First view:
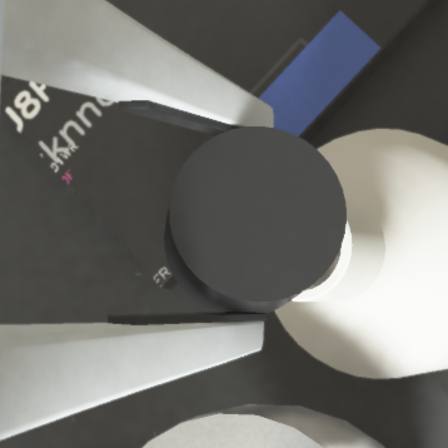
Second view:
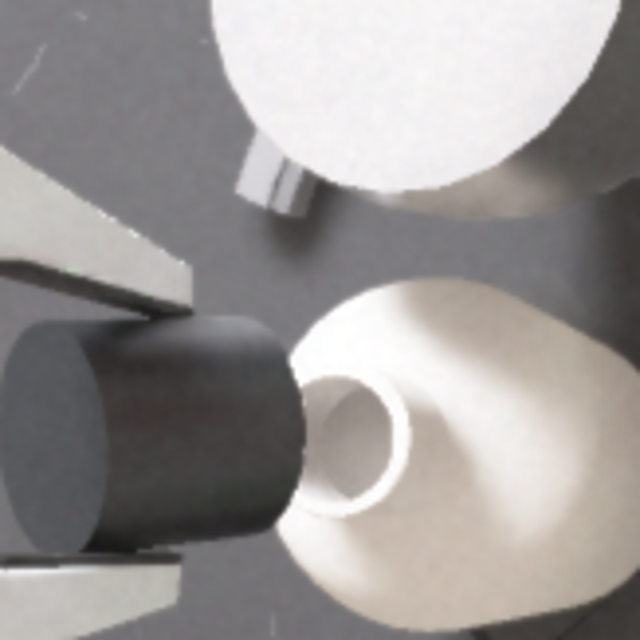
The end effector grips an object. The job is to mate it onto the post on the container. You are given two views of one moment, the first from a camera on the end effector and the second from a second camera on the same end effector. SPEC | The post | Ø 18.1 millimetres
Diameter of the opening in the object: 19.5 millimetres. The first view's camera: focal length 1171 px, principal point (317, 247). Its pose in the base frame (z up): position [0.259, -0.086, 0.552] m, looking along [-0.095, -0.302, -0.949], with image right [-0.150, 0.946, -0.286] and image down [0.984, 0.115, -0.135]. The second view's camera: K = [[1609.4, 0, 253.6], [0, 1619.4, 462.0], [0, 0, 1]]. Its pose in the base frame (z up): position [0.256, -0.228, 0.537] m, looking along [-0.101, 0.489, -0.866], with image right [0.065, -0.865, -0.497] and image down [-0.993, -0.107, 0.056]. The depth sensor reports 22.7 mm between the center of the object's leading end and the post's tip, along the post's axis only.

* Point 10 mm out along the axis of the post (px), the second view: (301, 434)
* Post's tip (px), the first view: (299, 245)
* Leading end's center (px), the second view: (242, 425)
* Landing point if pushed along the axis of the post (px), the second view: (322, 437)
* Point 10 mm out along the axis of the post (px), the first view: (272, 242)
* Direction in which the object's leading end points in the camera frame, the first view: [-0.16, 0.14, 0.98]

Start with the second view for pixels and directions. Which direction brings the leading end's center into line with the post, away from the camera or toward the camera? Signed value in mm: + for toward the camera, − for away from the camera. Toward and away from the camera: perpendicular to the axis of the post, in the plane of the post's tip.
1.3

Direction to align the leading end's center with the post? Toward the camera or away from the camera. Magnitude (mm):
1.3 mm toward
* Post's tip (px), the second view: (333, 439)

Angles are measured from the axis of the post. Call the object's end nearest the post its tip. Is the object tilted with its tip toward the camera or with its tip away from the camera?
It's tilted 31° with its tip toward the camera.

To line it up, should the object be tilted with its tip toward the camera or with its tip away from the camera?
Tilt it 31° with its tip away from the camera.
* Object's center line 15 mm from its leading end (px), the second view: (114, 435)
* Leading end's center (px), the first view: (242, 239)

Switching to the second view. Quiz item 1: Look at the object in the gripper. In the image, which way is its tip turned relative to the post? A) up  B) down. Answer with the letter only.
A

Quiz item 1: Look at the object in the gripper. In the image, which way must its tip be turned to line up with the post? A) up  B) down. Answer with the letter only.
B
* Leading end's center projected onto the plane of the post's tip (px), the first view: (306, 246)

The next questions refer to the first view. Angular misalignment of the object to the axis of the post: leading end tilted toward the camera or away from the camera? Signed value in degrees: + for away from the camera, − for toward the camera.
32

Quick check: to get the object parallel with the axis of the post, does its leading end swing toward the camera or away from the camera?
Toward

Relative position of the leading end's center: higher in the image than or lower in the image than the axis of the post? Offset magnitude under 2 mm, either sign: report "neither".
neither
